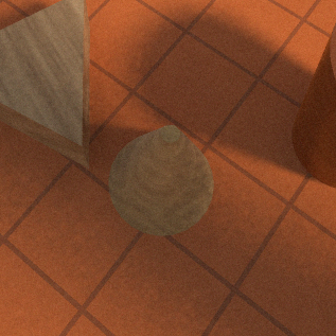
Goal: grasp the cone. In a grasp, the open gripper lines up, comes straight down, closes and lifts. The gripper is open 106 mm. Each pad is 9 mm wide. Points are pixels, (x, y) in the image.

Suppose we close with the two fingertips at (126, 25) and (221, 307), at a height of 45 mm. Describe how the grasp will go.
It's held firmly, and lifts cleanly.
